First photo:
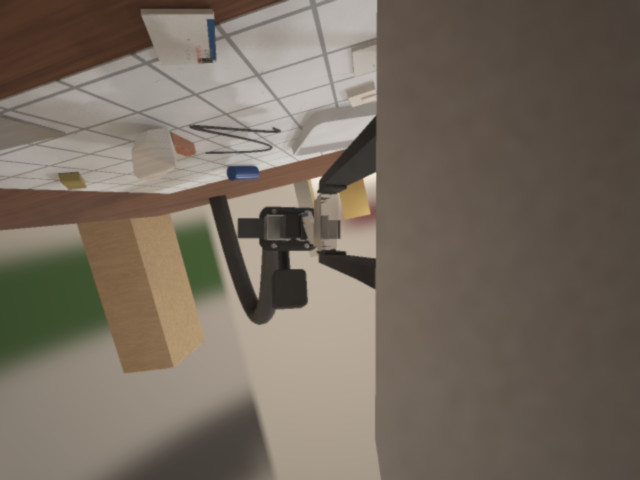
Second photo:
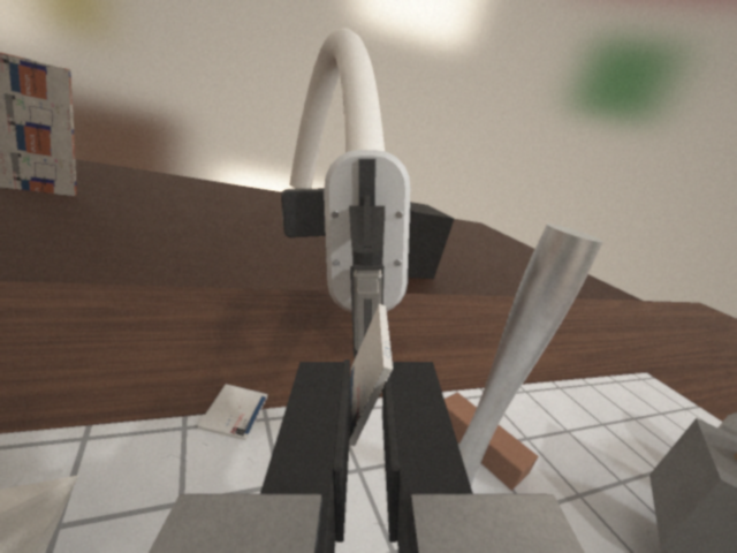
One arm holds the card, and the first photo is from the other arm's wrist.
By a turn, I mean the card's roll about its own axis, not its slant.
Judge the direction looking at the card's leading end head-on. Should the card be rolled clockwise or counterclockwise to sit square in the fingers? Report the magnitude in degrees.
21° clockwise

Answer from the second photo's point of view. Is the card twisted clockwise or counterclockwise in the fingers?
clockwise

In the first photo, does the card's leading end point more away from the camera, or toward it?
toward
